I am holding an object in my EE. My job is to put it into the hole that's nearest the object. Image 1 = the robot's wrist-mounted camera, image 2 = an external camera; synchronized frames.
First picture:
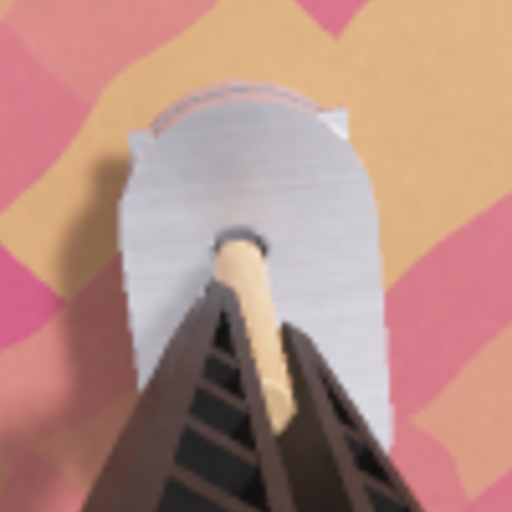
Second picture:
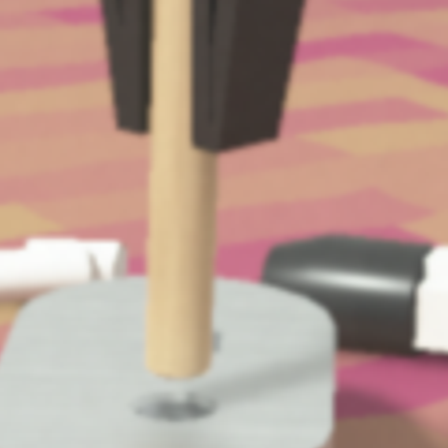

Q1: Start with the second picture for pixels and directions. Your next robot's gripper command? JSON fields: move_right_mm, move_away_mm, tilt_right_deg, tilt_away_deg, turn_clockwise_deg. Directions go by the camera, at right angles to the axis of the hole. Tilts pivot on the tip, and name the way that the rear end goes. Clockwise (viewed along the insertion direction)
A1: {"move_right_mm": -0.2, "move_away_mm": 0.0, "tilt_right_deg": 0, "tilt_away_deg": 0, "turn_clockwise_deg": 0}
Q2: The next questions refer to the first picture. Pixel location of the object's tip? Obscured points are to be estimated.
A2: (238, 263)
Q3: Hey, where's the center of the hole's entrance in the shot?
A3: (239, 255)
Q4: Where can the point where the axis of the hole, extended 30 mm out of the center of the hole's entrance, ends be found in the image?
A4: (254, 348)
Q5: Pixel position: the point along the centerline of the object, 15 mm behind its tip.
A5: (245, 307)
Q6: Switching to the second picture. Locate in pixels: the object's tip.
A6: (178, 370)
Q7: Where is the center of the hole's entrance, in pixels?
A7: (174, 405)
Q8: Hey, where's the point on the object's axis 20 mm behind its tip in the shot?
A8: (185, 140)
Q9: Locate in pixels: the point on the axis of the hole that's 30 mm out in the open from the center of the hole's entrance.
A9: (184, 59)
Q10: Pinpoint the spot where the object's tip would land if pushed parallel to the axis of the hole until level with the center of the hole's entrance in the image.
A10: (177, 406)
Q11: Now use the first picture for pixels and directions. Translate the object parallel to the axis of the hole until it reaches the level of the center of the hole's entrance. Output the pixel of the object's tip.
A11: (237, 255)
